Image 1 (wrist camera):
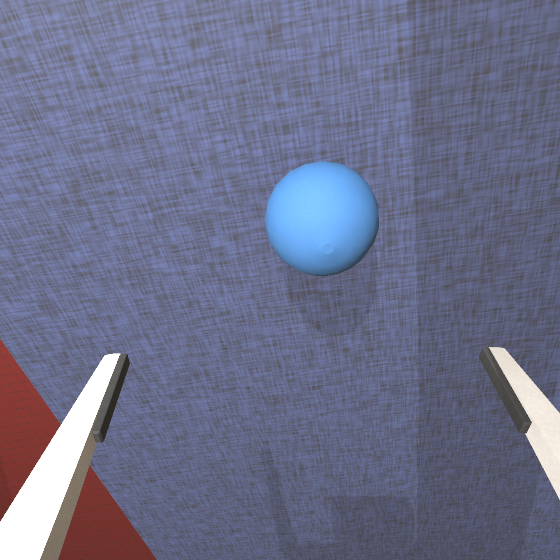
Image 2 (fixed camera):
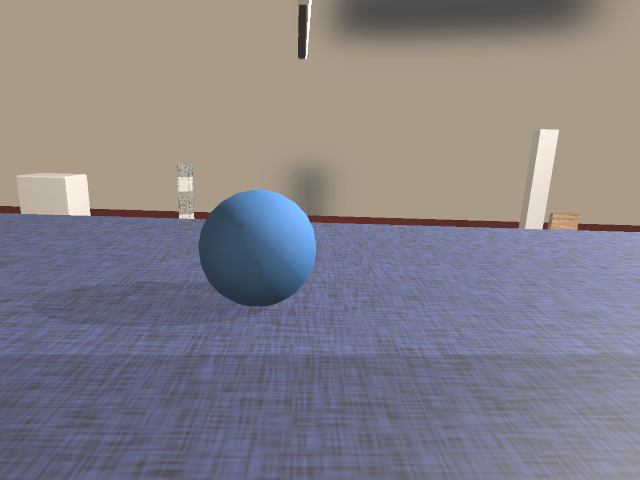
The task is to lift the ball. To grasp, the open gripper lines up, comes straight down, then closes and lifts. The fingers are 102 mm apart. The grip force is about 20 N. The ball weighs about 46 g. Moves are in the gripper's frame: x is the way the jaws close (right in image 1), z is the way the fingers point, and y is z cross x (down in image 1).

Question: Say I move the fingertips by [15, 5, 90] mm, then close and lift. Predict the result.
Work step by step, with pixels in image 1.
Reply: Open fingertips: [213, 224] and [435, 221]
Their height above the table: 31 mm
Way in: clear.
The fingers overlap it by 22 mm from their tips.
Width at the pads: 50 mm
Once gripped, the pads press on it about 10° from head-on.
Weight: about 46 g
Center of mass: [321, 219], 2 mm horizontally from the middle of where it's gripped
The pads can hold that.
Answer: It's held firmly, and lifts cleanly.

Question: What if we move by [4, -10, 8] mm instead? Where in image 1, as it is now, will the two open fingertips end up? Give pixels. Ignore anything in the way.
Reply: [142, 312] and [489, 307]

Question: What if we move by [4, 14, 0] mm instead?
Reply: [150, 390] and [481, 383]

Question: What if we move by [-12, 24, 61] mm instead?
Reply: [146, 297] and [383, 293]
